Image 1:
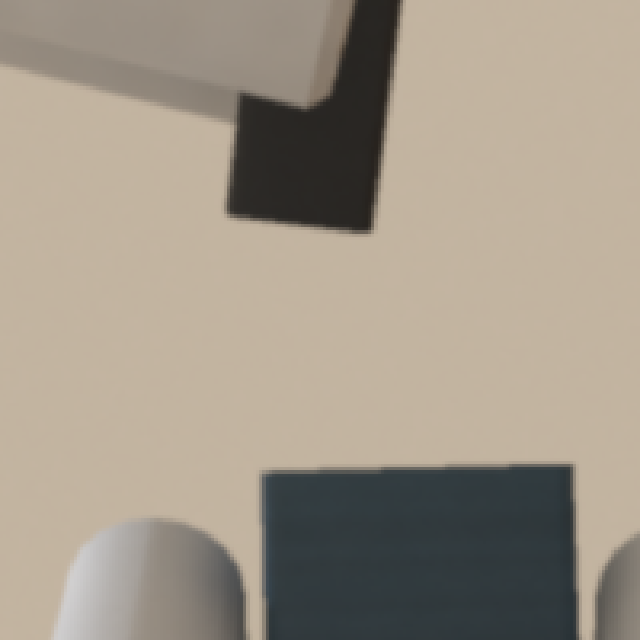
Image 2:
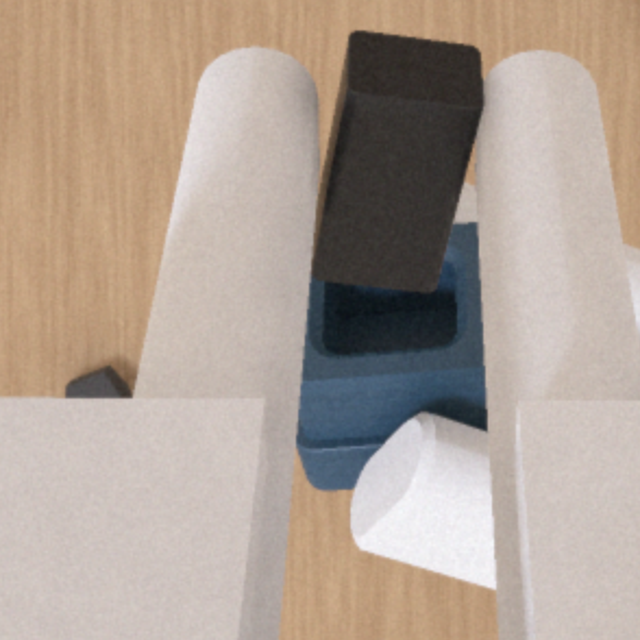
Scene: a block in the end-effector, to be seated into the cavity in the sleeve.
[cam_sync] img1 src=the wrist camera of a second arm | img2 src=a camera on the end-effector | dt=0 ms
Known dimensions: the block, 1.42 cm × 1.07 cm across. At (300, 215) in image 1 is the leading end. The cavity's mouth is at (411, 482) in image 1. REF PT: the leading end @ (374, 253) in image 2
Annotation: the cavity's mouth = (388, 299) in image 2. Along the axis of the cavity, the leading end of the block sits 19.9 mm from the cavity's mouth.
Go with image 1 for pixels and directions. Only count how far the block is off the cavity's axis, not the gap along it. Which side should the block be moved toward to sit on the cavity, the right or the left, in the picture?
right
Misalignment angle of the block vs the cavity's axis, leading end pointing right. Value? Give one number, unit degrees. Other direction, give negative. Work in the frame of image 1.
-9
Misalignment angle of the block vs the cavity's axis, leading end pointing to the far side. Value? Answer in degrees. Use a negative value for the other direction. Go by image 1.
+17
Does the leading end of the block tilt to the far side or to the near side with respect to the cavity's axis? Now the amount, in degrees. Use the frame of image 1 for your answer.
17 degrees to the far side
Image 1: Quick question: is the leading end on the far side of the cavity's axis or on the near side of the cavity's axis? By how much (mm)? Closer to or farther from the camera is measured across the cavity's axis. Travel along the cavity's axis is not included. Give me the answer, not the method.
1.3 mm to the near side
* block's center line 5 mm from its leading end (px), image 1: (308, 148)
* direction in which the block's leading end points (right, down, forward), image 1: [-0.13, 0.97, 0.18]
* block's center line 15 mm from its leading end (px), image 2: (396, 155)
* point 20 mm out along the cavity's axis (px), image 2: (364, 200)
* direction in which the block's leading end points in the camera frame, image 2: [-0.19, 0.79, 0.59]
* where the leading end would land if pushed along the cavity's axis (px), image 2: (397, 351)
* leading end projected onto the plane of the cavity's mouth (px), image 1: (306, 483)
